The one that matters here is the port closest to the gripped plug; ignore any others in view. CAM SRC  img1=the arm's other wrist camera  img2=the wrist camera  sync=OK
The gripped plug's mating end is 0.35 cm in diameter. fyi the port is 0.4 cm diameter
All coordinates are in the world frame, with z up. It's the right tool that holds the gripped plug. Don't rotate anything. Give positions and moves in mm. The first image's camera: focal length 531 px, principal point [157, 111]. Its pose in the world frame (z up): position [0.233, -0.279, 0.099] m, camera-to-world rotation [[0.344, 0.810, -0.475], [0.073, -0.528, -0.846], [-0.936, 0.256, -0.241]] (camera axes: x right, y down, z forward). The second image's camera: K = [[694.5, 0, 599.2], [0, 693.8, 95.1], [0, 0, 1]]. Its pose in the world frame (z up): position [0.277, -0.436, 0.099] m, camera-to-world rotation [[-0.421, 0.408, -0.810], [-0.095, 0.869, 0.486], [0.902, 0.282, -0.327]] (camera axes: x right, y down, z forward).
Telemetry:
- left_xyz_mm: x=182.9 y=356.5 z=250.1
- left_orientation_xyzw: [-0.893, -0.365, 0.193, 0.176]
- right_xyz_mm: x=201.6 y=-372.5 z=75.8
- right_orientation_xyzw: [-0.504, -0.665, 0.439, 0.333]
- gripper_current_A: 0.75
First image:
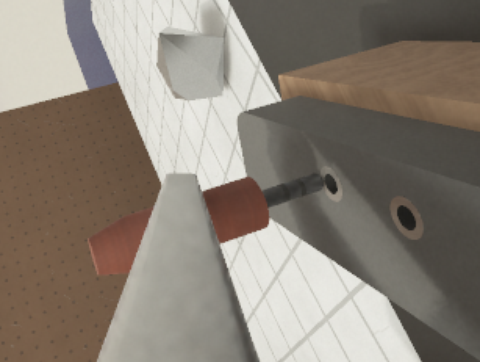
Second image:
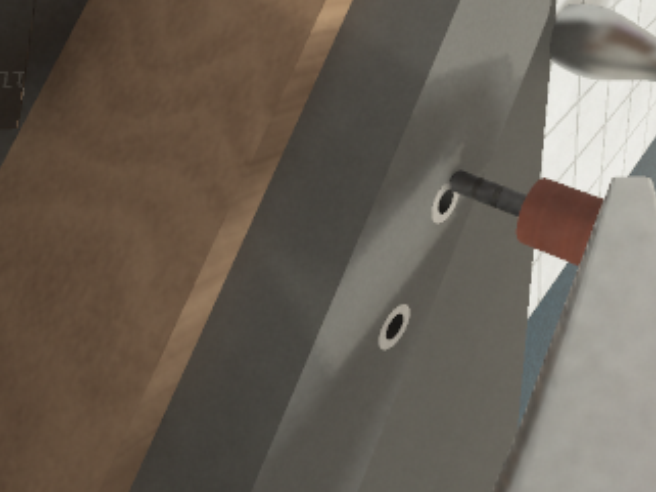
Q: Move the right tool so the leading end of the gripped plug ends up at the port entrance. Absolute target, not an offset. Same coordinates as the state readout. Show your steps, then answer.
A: Now at x=201.6 y=-372.5 z=75.8
Move by x=2.1 y=2.9 z=-0.2
x: 201.6 + 2.1 = 203.7
y: -372.5 + 2.9 = -369.6
z: 75.8 - 0.2 = 75.6
Answer: x=203.7 y=-369.6 z=75.6
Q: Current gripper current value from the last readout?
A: 0.75 A
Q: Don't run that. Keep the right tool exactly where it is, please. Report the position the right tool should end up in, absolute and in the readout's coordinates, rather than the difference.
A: x=201.6 y=-372.5 z=75.8
